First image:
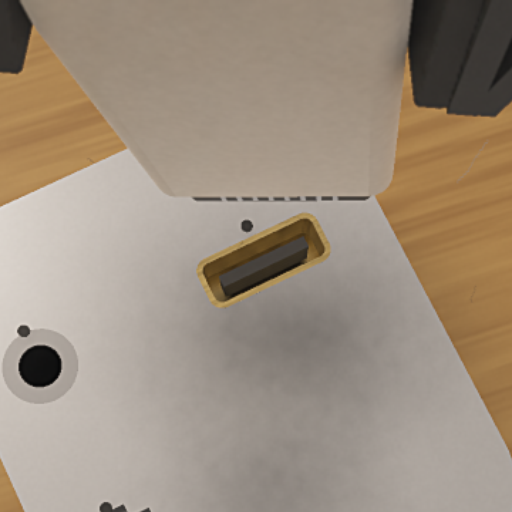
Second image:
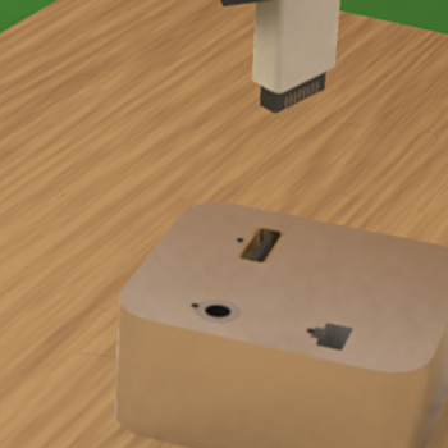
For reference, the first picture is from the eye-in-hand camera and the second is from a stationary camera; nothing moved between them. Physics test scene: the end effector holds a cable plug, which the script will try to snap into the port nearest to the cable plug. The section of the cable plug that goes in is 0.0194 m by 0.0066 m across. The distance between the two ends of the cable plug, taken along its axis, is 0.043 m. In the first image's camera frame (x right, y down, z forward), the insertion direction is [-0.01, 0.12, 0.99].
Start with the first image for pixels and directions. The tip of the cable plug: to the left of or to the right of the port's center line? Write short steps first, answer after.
Bottom at (281, 171), port at (263, 260)
Gap along the axis ≈ 45.9 mm
Pushed straight in, it lands at (276, 287)
Its miss has a component of 12.7 px to the right
Scale that way ≈ 6.14 px/mm
Offset = 12.7 / 6.14 = 2.1 mm
Final answer: right

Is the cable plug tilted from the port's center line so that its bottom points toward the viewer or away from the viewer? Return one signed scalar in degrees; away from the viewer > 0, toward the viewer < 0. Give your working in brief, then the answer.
If it were straight, the cable plug would be seen about 23° from end-on
It's seen about 20° from end-on
Its tail end leans 23 - 20 = 3° toward the viewer, so its bottom points away from the viewer
Final answer: 3

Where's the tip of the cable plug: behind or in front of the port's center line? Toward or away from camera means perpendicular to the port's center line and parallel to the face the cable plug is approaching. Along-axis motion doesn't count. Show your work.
The first image: bottom at (281, 171), port at (263, 260)
The second image: bottom at (292, 97), port at (261, 245)
Let g be the gap along the axis, d the offset away from the first image's camera, and s the offset to the right in the first image
s ≈ 2.1 mm
In the first image it looks 9.2 mm out along the axis: 0.3 g + 0.95 d - 0.03 s = 9.2
In the second image it looks 39.8 mm out along the axis: 0.88 g + 0.31 d + 0.35 s = 39.8
Solving: g = 46.1 mm, d = -4.8 mm
Final answer: in front

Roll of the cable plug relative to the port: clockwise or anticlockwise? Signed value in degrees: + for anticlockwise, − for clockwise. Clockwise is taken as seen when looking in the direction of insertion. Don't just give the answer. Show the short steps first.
Across its bottom, its midline runs from (191, 172) to (373, 170)
Matched to the port, that would run from (200, 214) to (363, 127)
So it's rolled about 28° clockwise
Final answer: -28

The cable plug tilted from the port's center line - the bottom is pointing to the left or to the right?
right

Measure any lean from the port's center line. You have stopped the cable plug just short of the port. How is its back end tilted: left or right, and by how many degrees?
Left, 7°
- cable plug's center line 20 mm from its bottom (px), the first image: (256, 85)
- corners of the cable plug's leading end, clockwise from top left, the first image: (192, 141), (374, 139), (372, 201), (189, 202)
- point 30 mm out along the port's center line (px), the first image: (262, 188)
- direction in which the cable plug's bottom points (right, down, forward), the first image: [0.11, 0.06, 0.99]
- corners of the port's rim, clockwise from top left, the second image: (259, 227), (283, 232), (263, 263), (239, 258)
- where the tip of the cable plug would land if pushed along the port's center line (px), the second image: (278, 248)

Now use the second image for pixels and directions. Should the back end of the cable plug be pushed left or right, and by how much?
Right, 2°
